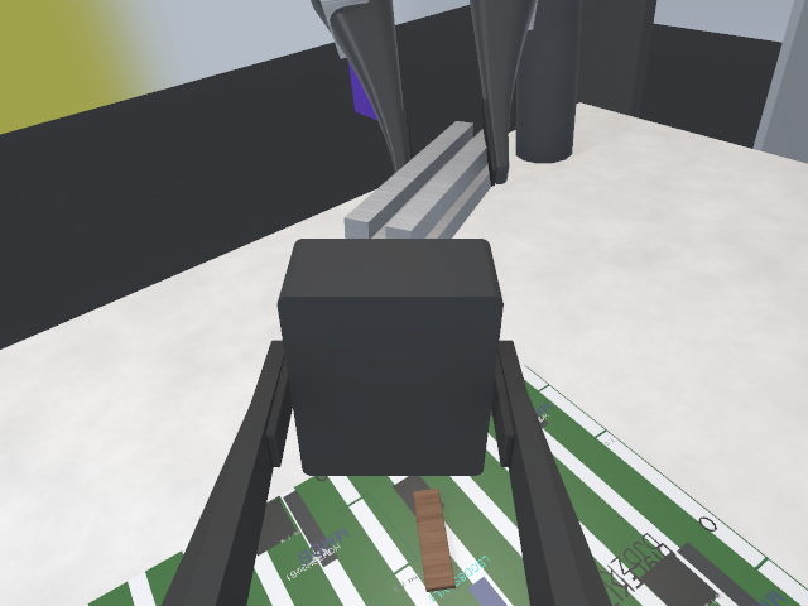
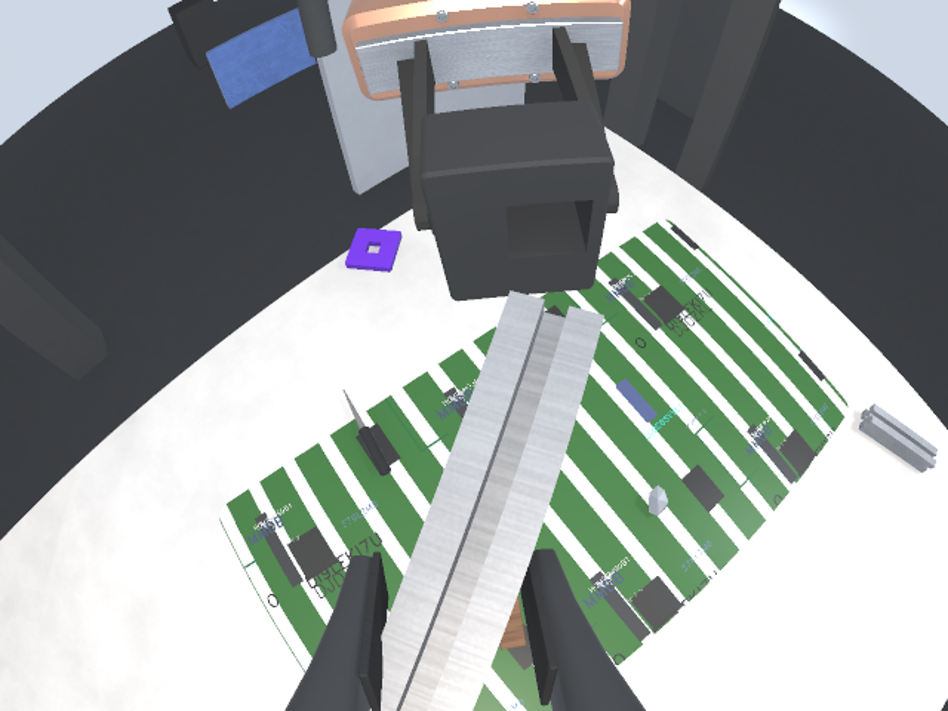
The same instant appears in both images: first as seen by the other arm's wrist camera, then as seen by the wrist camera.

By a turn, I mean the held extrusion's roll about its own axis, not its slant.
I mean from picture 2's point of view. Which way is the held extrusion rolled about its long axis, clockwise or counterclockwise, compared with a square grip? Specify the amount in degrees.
Counterclockwise, 9.5°
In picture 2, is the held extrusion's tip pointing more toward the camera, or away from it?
Away
